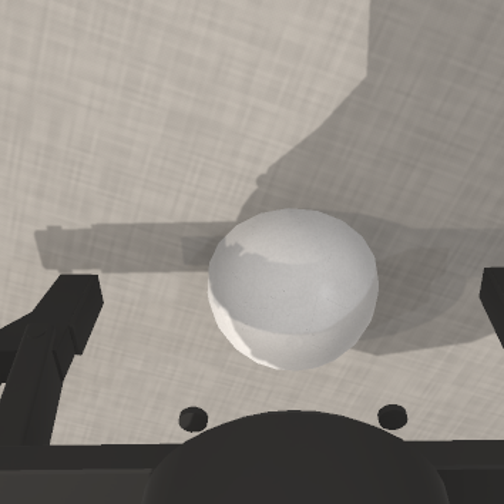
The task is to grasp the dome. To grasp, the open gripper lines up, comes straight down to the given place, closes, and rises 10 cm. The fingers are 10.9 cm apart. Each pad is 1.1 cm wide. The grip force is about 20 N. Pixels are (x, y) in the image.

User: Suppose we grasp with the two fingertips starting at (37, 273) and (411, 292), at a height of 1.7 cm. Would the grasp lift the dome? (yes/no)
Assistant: no
